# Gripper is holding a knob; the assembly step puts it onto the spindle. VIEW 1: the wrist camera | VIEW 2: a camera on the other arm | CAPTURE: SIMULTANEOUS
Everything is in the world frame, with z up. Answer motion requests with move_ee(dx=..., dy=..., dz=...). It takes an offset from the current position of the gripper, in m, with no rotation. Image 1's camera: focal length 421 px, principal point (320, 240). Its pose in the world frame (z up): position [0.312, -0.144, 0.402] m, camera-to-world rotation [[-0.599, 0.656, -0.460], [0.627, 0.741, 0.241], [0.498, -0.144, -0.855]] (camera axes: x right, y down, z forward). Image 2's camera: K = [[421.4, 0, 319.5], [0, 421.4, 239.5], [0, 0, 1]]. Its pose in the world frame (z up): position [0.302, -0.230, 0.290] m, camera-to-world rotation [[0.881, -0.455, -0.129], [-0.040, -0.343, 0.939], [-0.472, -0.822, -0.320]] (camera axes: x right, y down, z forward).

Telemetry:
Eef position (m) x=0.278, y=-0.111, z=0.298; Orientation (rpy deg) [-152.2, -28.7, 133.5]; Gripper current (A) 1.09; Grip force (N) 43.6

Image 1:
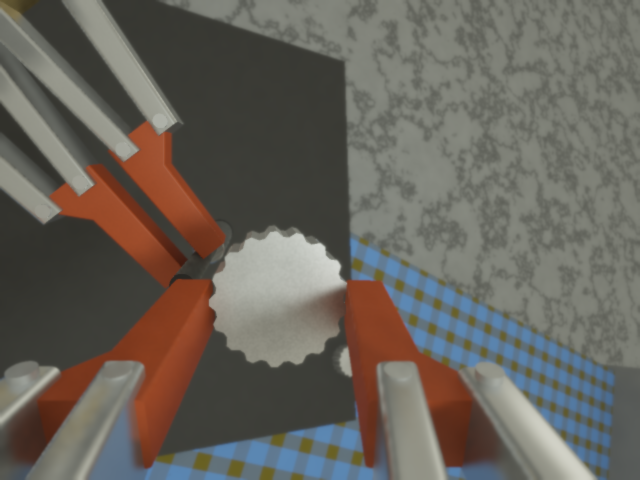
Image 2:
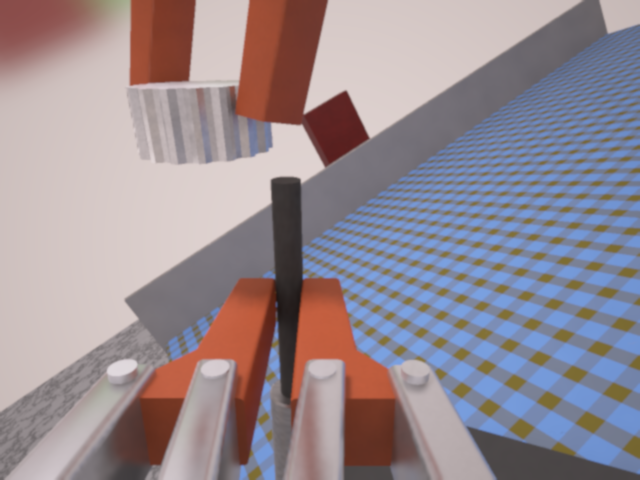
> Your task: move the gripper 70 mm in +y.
move_ee(dx=0.000, dy=0.070, dz=0.000)
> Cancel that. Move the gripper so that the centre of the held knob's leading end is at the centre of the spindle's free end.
move_ee(dx=0.017, dy=-0.017, dz=-0.015)
